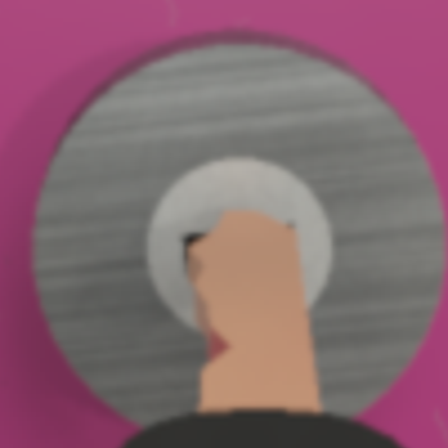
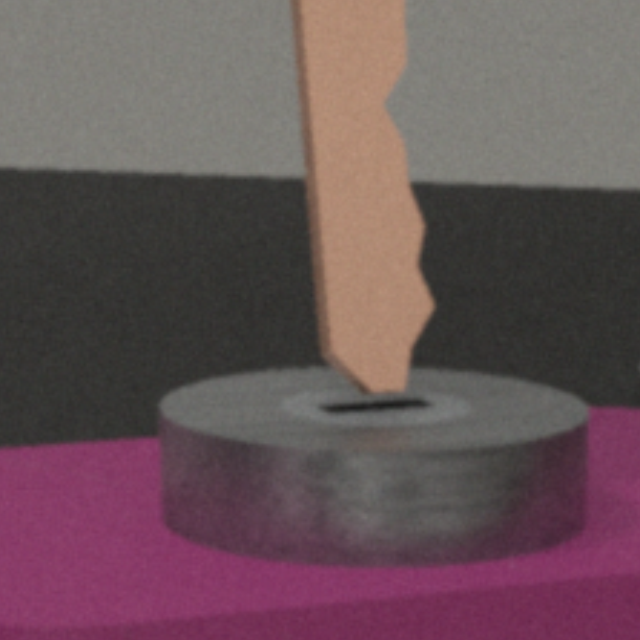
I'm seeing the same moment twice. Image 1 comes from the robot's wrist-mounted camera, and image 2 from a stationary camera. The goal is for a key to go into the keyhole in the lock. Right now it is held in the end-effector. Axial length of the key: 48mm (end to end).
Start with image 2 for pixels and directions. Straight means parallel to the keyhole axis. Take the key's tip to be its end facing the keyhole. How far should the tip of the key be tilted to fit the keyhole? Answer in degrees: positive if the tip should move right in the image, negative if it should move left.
-5°

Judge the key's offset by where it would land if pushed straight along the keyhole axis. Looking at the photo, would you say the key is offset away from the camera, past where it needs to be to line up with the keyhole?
No

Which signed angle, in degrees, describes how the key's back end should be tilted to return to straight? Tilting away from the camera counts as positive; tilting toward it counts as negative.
-14°

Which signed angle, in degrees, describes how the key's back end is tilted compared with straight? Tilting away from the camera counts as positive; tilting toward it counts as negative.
+14°

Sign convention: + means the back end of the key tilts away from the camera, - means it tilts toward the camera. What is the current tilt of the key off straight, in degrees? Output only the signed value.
+14
